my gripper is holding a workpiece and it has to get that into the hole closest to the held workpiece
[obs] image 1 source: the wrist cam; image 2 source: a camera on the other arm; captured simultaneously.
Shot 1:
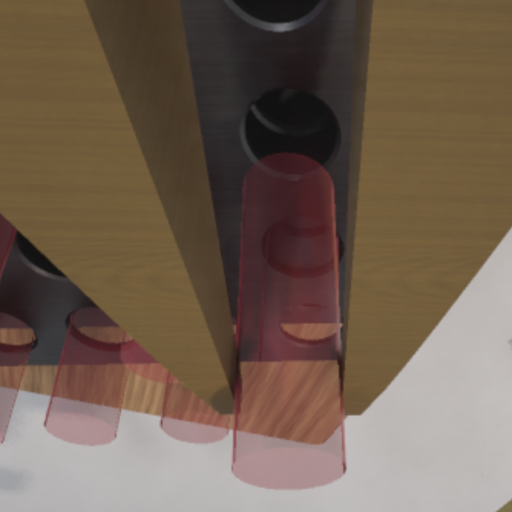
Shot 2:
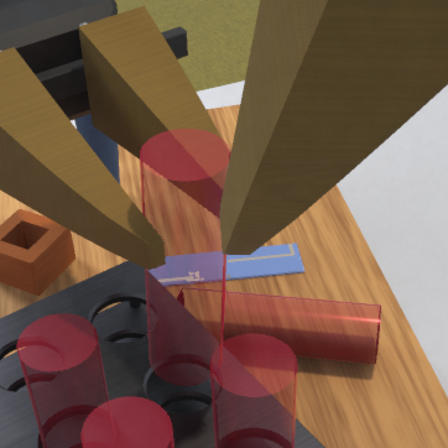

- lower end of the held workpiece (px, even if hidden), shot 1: (288, 188)
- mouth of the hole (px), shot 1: (290, 137)
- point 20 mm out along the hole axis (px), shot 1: (288, 184)
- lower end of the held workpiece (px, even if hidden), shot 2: (185, 359)
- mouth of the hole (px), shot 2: (182, 382)
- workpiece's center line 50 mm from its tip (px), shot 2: (185, 250)
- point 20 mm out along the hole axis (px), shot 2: (179, 343)
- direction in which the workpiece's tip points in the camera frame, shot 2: [0.05, 0.72, 0.69]
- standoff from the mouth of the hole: 16 mm
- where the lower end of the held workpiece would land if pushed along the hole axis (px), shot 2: (188, 390)
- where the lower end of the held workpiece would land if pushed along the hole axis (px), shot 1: (290, 150)
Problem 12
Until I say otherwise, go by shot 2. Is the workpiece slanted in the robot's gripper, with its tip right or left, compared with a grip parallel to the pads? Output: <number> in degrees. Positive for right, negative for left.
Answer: -2
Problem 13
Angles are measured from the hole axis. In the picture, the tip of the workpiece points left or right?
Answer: left
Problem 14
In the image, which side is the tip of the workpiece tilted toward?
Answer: Left
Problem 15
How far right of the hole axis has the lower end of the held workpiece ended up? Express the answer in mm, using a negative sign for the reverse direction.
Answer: 2
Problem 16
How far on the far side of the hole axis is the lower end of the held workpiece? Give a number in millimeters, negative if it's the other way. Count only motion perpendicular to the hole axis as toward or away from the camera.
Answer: -4
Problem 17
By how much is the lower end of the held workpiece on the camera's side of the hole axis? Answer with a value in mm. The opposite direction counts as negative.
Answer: 4
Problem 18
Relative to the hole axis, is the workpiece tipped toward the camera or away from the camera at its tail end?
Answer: toward
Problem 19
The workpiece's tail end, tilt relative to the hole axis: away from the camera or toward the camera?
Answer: toward
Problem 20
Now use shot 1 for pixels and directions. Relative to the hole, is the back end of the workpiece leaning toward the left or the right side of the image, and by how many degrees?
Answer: Toward the right side, 2 degrees
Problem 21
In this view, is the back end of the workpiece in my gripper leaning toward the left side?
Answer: No
